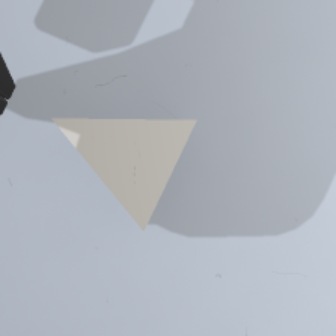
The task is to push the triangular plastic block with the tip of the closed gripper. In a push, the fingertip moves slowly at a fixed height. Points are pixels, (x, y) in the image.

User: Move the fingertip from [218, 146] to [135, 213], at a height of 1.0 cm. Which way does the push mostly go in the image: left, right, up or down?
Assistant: left

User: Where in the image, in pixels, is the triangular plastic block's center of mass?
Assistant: [129, 158]

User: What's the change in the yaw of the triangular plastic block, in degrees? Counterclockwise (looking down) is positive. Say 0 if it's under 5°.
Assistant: -15
